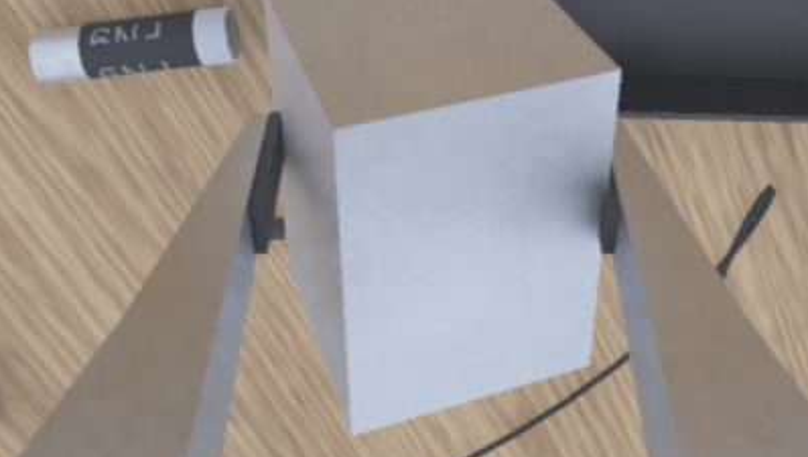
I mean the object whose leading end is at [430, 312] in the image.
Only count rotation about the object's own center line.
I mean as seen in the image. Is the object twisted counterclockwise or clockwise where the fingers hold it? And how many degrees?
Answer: Counterclockwise, 20°
